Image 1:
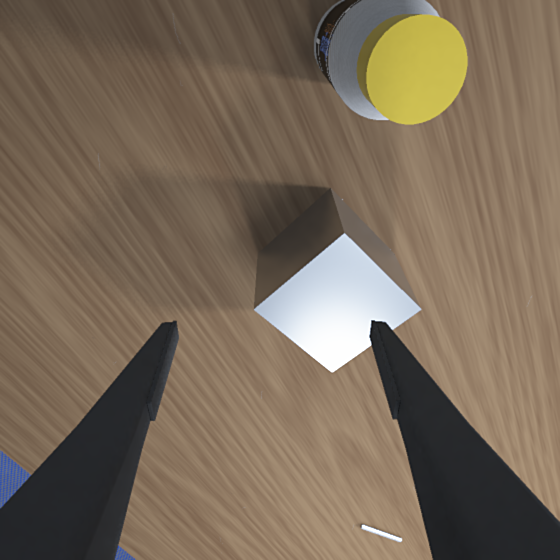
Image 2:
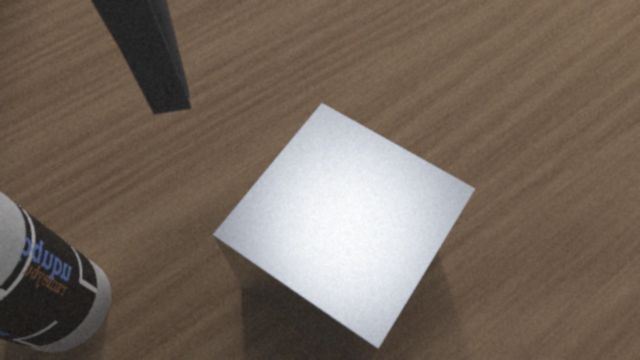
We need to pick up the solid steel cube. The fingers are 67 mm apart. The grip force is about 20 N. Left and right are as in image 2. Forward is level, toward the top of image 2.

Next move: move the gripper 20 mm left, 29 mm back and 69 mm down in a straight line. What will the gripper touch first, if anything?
Nothing
